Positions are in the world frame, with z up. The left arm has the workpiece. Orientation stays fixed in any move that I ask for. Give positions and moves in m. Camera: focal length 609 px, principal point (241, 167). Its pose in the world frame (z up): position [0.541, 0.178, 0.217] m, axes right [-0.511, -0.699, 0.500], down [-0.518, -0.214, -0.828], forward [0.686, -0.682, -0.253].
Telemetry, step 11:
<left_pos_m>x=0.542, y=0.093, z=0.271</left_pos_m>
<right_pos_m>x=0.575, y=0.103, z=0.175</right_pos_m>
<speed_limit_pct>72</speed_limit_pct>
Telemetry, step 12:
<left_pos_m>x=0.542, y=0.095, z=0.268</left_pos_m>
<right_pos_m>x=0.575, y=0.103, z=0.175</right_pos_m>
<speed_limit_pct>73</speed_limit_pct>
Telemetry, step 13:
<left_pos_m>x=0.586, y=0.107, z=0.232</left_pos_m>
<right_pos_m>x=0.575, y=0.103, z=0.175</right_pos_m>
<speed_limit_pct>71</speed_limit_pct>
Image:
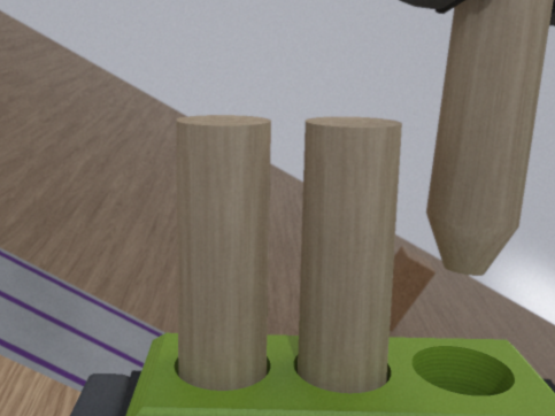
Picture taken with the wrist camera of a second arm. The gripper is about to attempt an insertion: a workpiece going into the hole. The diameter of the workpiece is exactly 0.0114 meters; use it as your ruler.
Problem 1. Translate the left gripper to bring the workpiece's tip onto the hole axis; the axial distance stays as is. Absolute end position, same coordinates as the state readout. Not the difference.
x=0.584, y=0.110, z=0.232

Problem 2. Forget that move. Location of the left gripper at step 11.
x=0.542, y=0.093, z=0.271
